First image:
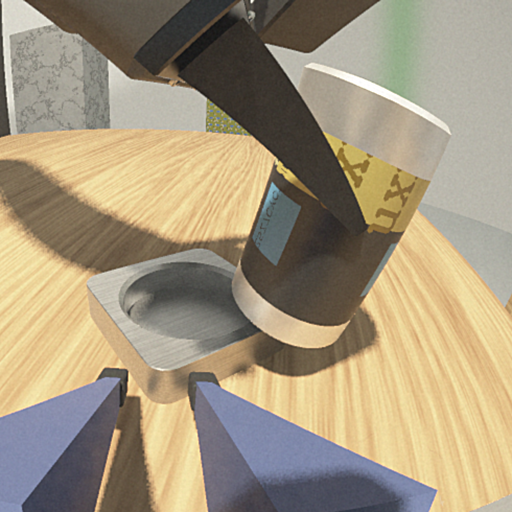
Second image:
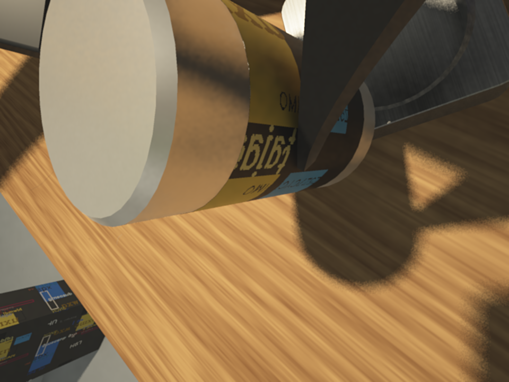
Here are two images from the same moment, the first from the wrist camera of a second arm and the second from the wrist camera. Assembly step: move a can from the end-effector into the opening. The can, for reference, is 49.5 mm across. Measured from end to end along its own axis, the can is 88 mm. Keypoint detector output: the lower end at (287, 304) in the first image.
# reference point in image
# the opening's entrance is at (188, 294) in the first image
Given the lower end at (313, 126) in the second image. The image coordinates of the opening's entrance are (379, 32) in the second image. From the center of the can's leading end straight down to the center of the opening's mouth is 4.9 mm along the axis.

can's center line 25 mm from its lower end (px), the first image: (312, 254)
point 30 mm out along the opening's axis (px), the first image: (191, 229)
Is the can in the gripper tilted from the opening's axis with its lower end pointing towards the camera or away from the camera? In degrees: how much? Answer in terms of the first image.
5 degrees away
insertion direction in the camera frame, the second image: [0.49, 0.03, 0.87]
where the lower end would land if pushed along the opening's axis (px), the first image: (285, 314)
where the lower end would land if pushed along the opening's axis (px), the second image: (317, 128)
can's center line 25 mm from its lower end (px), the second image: (279, 121)
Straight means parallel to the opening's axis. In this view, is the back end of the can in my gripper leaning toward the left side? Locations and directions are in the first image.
No
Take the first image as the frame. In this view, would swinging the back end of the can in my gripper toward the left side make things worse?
No
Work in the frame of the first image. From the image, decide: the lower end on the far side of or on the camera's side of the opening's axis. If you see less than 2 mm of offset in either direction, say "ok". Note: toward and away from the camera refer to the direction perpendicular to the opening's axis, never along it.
camera's side
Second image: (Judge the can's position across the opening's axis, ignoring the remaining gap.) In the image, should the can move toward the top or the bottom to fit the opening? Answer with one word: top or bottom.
top
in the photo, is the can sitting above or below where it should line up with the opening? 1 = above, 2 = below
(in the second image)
2
